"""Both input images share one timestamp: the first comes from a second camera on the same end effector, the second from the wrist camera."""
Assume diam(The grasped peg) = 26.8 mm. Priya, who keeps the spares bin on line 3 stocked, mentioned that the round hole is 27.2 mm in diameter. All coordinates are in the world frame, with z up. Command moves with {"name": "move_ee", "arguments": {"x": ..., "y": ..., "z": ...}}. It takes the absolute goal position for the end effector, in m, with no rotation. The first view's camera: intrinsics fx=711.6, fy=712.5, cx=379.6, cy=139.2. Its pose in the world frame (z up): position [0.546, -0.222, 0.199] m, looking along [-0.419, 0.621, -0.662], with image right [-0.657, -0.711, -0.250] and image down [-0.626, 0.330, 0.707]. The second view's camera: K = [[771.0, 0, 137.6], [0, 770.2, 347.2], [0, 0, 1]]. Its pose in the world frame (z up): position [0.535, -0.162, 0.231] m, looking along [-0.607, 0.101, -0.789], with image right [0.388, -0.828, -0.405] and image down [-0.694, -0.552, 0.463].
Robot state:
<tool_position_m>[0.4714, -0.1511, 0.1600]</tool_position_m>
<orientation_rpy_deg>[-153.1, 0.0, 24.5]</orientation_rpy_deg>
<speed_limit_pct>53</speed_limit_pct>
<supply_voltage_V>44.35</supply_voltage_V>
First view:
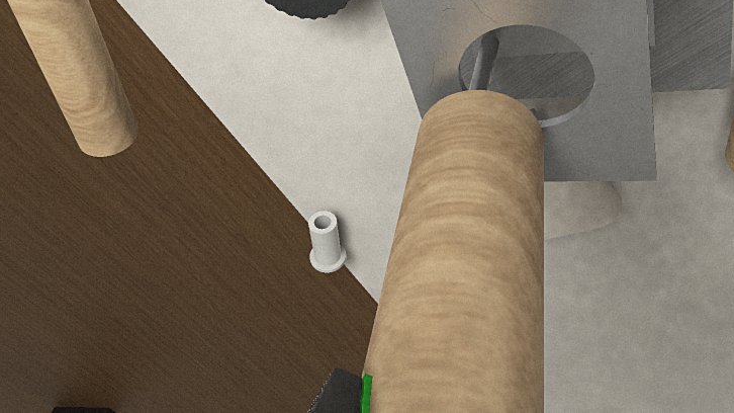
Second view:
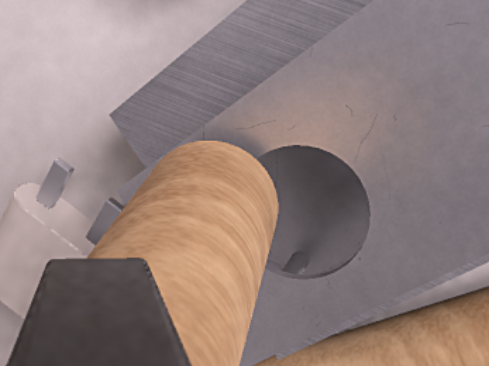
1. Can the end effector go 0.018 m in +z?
{"name": "move_ee", "arguments": {"x": 0.4714, "y": -0.1511, "z": 0.1780}}
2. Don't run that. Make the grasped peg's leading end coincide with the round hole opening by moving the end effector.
{"name": "move_ee", "arguments": {"x": 0.4780, "y": -0.1667, "z": 0.1570}}
